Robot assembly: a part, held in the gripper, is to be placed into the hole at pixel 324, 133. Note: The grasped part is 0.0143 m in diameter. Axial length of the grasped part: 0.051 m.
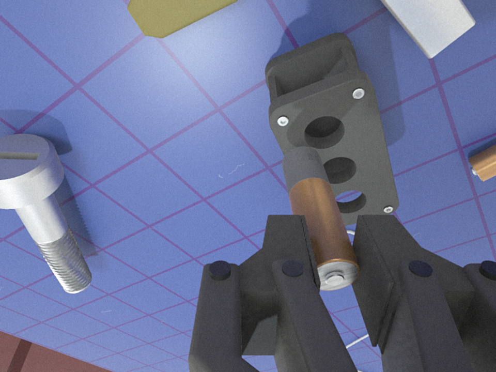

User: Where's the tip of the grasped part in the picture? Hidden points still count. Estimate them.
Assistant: (300, 161)
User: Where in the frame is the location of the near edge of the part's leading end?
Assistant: (297, 146)
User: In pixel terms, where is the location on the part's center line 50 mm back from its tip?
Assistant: (333, 276)
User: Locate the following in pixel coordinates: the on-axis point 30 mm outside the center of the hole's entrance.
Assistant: (338, 189)
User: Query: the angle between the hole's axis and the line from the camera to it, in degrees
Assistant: 38°
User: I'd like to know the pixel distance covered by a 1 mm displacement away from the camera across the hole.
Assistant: 2.1
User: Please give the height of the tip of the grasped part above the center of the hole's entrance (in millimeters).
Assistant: 10.9 mm
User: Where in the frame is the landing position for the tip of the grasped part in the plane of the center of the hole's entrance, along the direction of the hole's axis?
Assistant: (297, 143)
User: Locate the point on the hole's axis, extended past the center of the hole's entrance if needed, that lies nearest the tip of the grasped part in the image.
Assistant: (329, 151)
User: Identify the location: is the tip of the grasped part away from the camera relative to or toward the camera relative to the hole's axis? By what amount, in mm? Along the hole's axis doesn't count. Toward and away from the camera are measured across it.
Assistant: Away, 1.9 mm
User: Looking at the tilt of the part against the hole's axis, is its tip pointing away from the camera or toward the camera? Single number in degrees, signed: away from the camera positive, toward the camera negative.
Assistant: 2
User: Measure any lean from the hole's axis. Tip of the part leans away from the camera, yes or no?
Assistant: Yes
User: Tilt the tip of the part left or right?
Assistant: Right
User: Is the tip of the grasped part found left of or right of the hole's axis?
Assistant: Left
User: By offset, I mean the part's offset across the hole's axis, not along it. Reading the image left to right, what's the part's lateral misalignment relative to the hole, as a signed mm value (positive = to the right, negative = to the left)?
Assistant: -10.6 mm
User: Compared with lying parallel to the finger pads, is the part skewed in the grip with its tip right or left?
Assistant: Left
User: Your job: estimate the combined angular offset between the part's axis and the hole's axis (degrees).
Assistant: 5°
